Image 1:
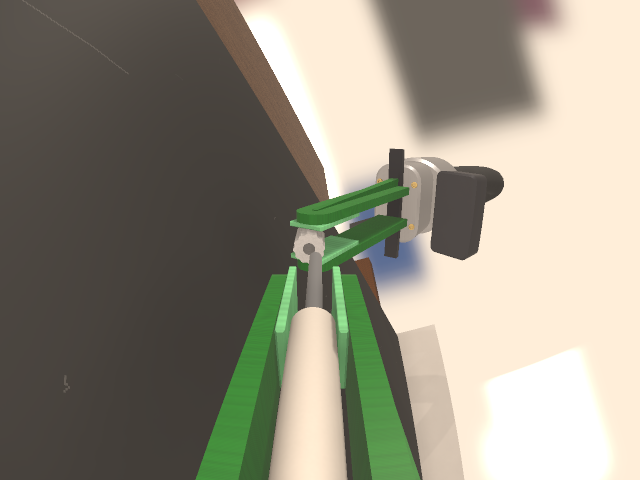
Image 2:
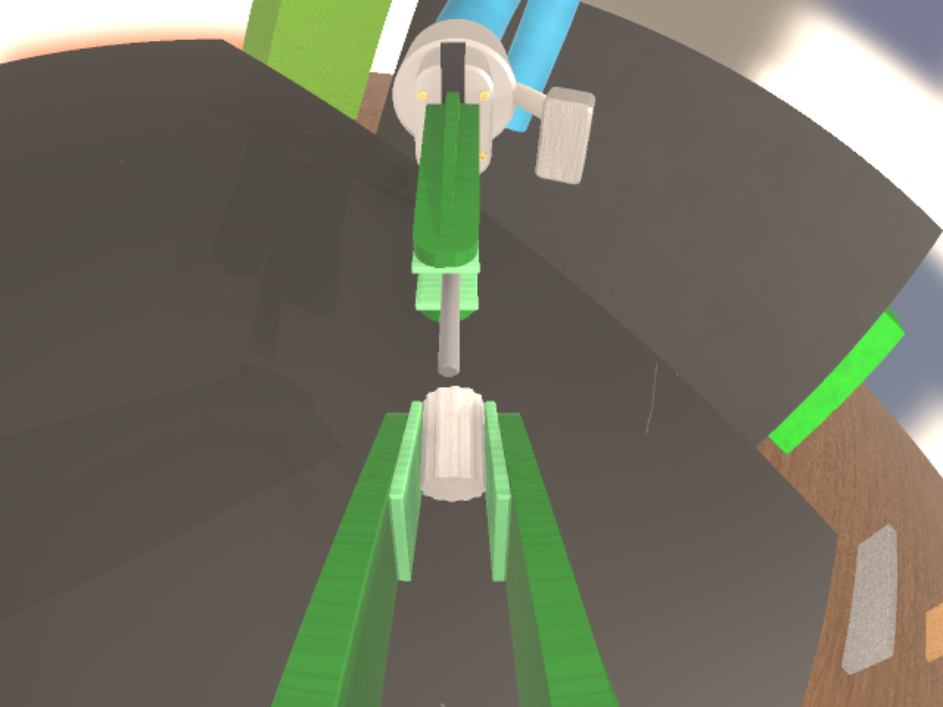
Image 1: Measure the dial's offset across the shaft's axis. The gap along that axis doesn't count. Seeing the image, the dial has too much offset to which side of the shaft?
The left
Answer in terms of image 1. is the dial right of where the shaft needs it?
no
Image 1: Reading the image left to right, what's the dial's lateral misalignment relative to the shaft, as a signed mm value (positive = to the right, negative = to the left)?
-3.2 mm
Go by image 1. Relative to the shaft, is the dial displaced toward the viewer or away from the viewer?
Toward the viewer
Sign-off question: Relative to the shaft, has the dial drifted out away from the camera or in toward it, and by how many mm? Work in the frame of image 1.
In toward the camera, 1.0 mm
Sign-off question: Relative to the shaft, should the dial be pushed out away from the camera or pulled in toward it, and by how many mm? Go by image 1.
Out away from the camera, 1.0 mm
